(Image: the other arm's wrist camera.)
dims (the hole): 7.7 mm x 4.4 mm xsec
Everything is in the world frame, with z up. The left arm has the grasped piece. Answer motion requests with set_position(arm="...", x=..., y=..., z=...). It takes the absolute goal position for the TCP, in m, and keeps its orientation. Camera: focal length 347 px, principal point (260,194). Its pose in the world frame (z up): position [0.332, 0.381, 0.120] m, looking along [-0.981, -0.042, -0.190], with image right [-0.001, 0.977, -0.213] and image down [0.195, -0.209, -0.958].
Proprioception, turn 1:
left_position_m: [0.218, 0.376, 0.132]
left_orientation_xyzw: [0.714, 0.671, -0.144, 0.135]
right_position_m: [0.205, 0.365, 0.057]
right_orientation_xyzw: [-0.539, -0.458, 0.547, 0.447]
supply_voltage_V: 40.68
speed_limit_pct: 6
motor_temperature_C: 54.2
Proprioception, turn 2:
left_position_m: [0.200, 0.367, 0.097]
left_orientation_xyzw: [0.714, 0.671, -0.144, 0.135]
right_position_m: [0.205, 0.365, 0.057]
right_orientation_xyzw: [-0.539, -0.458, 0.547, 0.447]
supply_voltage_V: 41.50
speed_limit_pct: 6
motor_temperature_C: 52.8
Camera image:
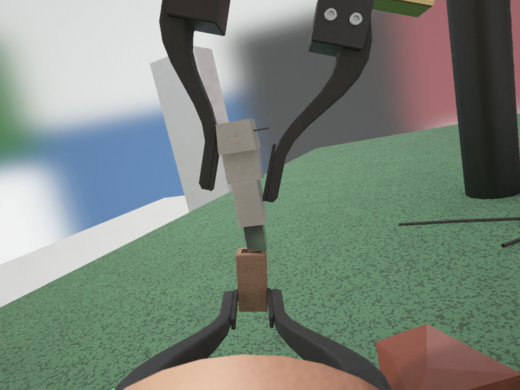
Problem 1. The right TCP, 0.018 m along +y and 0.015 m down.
set_position(arm="right", x=0.205, y=0.383, z=0.042)
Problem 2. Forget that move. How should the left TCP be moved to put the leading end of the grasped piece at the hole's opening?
set_position(arm="left", x=0.200, y=0.364, z=0.097)
